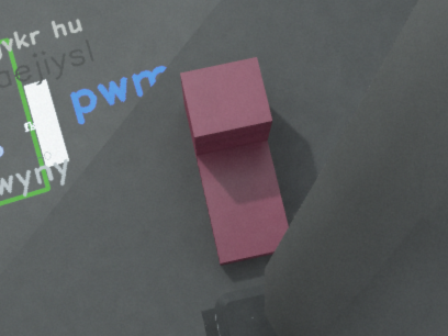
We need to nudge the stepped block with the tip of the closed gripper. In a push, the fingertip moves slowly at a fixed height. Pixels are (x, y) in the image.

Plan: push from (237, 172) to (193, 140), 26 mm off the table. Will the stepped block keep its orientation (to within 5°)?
No.
